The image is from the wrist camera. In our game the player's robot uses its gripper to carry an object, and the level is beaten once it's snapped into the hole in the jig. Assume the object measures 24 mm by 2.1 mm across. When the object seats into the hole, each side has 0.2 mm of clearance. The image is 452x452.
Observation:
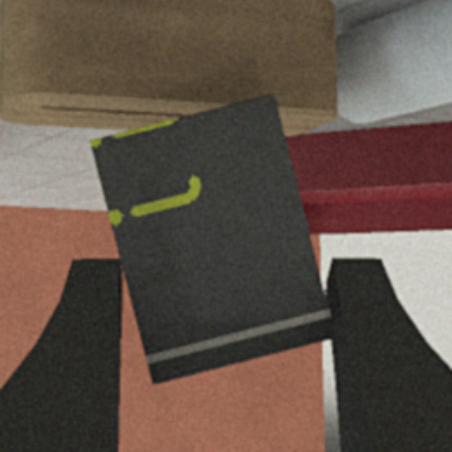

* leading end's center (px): [181, 117]
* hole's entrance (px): [124, 112]
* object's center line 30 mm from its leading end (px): [239, 345]
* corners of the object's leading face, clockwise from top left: [89, 140], [274, 92], [272, 94], [90, 141]
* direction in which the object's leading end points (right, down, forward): [-0.25, -0.97, -0.02]
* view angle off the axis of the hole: 78 deg
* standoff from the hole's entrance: 4.4 mm
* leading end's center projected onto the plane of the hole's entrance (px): [181, 83]
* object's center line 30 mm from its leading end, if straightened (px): [182, 356]

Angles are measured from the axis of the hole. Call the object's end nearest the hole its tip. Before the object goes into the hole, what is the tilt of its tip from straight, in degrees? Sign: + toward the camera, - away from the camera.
+7°

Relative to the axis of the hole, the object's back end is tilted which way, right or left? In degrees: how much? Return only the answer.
right, 14 deg

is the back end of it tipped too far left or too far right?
right

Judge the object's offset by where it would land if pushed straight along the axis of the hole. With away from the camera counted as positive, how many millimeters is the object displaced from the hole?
-17.4 mm

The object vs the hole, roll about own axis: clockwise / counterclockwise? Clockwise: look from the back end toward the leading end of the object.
counterclockwise
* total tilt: 16 deg
